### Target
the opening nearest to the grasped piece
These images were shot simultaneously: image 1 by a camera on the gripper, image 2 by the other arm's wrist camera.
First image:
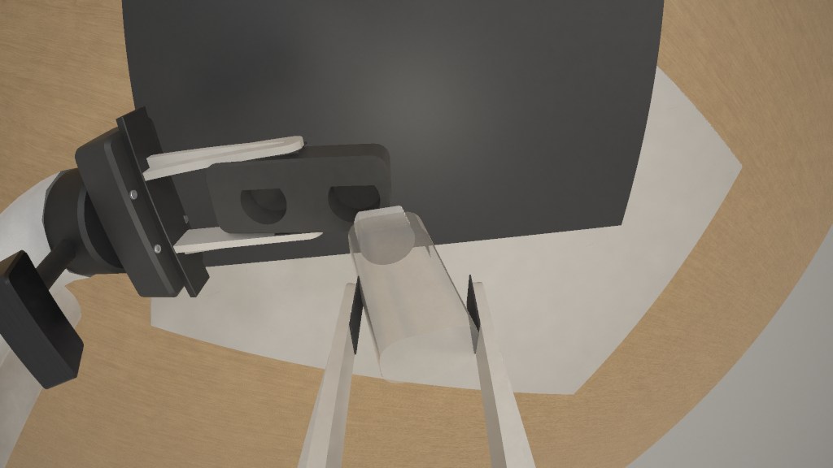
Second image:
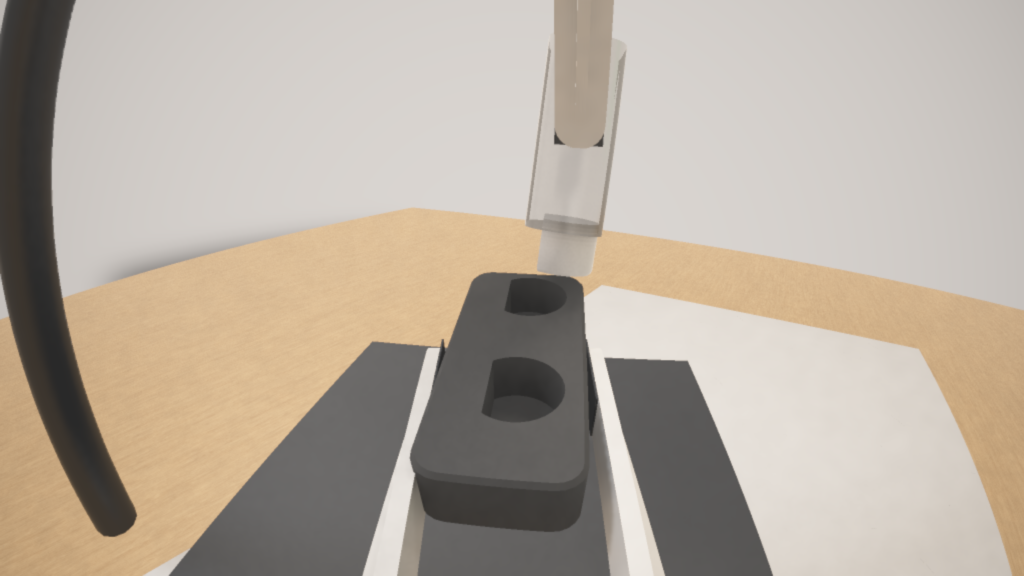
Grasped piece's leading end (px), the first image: (379, 220)
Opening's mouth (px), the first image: (353, 199)
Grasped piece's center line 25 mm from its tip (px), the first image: (392, 255)
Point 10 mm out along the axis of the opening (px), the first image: (350, 210)
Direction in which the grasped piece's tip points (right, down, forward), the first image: [-0.28, -0.59, 0.76]
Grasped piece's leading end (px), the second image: (557, 268)
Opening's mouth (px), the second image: (529, 295)
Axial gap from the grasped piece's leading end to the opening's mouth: 4.4 mm
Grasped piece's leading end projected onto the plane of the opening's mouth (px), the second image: (556, 279)
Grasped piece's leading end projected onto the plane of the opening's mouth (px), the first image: (380, 215)

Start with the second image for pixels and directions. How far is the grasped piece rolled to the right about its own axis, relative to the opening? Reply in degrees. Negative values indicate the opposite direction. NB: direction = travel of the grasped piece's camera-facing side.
0

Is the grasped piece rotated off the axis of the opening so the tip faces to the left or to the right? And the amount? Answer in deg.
6 degrees left

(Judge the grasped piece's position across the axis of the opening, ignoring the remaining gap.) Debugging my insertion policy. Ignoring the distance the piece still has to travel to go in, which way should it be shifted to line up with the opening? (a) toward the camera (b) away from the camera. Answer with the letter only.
a

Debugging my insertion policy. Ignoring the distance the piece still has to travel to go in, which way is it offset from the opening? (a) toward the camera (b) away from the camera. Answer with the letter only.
b

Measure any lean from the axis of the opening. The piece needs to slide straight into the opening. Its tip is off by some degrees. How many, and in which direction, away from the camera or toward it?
16 degrees, toward the camera.

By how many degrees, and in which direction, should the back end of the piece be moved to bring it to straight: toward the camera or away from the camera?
16°, toward the camera
